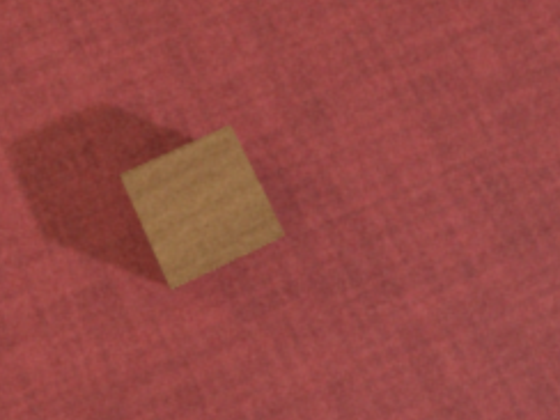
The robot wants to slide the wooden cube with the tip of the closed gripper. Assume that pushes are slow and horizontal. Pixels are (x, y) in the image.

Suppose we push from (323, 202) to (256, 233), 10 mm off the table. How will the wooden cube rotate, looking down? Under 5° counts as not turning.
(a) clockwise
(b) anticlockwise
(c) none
a
